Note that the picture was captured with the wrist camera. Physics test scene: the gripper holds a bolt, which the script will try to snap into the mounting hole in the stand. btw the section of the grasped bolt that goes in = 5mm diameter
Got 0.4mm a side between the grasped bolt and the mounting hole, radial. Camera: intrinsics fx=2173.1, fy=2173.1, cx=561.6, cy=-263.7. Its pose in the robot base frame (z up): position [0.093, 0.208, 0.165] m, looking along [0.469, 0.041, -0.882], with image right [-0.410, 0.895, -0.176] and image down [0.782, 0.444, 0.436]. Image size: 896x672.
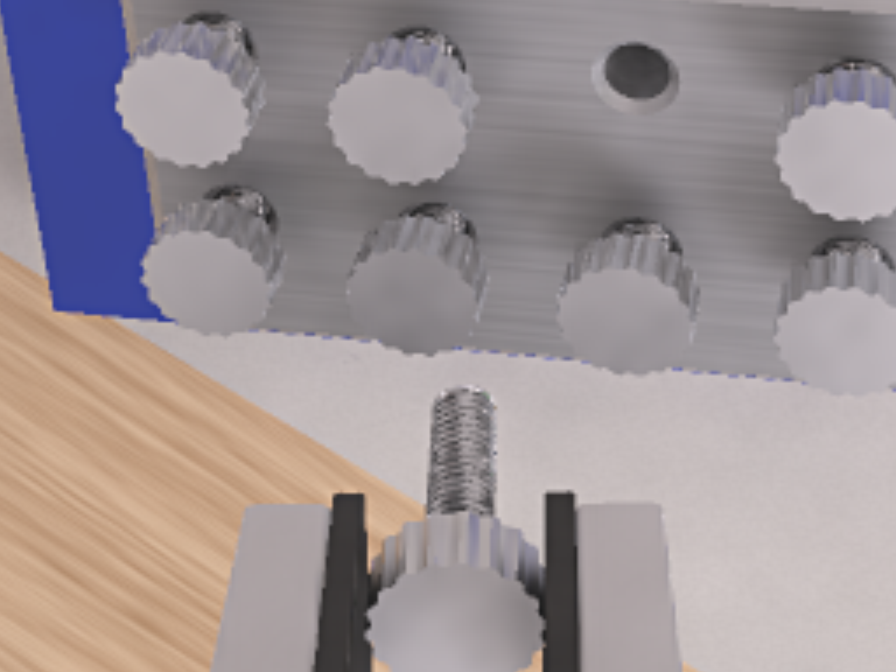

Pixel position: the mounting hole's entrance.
(635, 78)
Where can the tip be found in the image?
(464, 408)
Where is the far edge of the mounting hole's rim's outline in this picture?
(627, 104)
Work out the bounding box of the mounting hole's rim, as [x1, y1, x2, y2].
[602, 49, 668, 106]
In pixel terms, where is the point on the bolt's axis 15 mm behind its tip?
(458, 564)
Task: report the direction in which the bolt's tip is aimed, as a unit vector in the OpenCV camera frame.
[-0.01, -0.43, 0.90]
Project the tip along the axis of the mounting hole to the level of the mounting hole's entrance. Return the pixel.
(545, 144)
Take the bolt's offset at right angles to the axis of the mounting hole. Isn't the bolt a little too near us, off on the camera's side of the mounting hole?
No
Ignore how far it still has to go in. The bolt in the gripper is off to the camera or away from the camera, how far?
Away from the camera, 9 mm.
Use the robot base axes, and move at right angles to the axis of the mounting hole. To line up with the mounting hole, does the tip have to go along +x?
No
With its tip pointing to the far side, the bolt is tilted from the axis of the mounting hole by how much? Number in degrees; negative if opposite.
3
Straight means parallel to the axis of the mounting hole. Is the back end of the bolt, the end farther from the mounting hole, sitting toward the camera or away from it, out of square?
Toward the camera
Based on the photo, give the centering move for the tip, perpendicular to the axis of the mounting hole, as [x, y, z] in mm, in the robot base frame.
[-10.5, 3.8, 0.0]
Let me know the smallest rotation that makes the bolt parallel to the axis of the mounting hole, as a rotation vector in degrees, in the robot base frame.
[9, 5, 0]
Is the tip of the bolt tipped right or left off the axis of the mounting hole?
Left
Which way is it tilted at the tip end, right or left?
left
